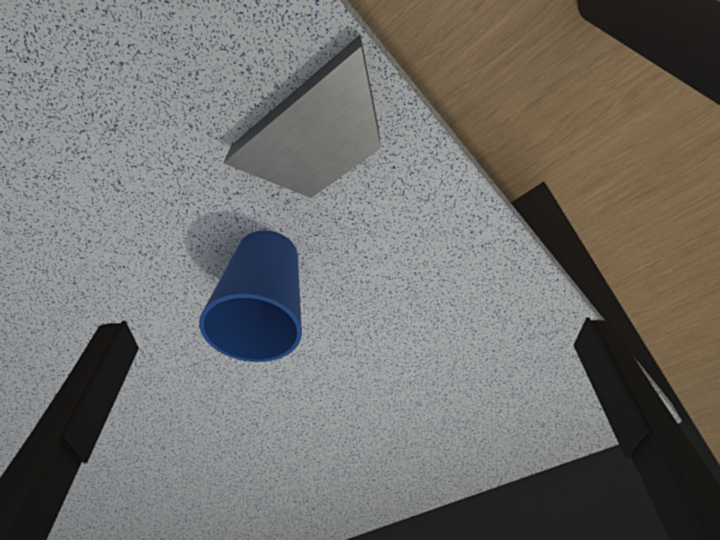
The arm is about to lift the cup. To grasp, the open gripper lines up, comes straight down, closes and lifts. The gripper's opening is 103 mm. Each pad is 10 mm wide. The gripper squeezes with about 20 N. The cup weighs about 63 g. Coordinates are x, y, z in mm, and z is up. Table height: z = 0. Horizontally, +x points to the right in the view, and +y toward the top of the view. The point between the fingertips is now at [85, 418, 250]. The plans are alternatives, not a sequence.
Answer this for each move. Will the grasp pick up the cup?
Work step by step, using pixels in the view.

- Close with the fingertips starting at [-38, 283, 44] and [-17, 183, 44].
Open fingertips: [195, 246] and [245, 333]
Their height above the table: 44 mm
Way in: clear.
The fingers overlap it by 47 mm from their tips.
They meet a corner or a slope.
That's too steep for friction to hold.
Answer: No

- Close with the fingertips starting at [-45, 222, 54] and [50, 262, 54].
Open fingertips: [201, 312] and [312, 276]
Their height above the table: 54 mm
Way in: clear.
The fingers overlap it by 36 mm from their tips.
Width at the pads: 72 mm
Once gripped, the pads press on it head-on.
Weight: about 63 g
Center of mass: [260, 287], 3 mm horizontally from the middle of where it's gripped
The pads can hold that.
Answer: Yes

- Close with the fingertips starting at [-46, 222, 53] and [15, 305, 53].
Open fingertips: [200, 310] and [260, 229]
Their height above the table: 53 mm
Way in: clear.
The fingers overlap it by 38 mm from their tips.
They meet a corner or a slope.
That's too steep for friction to hold.
Answer: No

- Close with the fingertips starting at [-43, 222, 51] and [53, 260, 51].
Open fingertips: [204, 309] and [316, 275]
Their height above the table: 51 mm
Way in: clear.
The fingers overlap it by 39 mm from their tips.
Width at the pads: 73 mm
Once gripped, the pads press on it head-on.
Weight: about 63 g
Center of mass: [260, 287], 3 mm horizontally from the middle of where it's gripped
The pads can hold that.
Answer: Yes

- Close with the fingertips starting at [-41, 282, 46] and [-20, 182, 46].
Open fingertips: [191, 249] and [241, 336]
Their height above the table: 46 mm
Way in: clear.
The fingers overlap it by 44 mm from their tips.
They meet a corner or a slope.
That's too steep for friction to hold.
Answer: No
